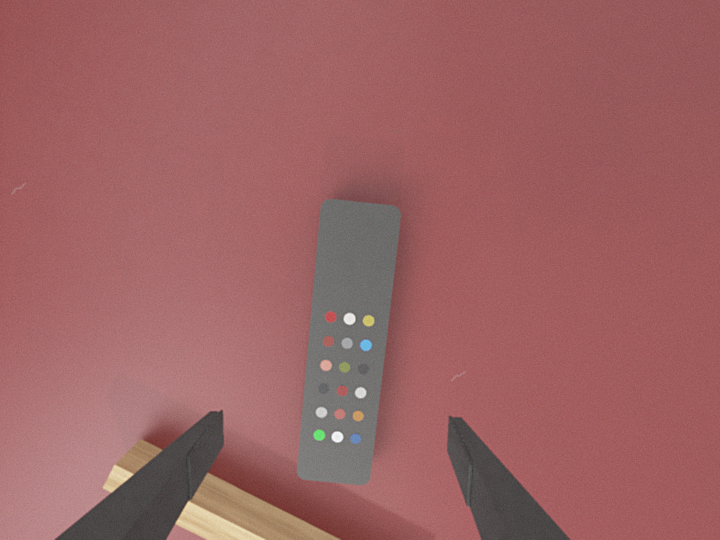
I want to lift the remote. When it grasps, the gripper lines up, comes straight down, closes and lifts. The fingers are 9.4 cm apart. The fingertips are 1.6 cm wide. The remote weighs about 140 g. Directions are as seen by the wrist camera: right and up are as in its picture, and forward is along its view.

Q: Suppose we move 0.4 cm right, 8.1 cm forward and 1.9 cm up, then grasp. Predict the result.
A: The fingers miss it, and close on air.

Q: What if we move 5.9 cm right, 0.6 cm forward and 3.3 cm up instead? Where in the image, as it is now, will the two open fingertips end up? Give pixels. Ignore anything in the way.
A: (364, 346) and (581, 351)

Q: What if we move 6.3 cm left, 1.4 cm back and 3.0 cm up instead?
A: (48, 362) and (292, 368)

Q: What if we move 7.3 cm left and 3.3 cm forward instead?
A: (99, 402) and (287, 406)
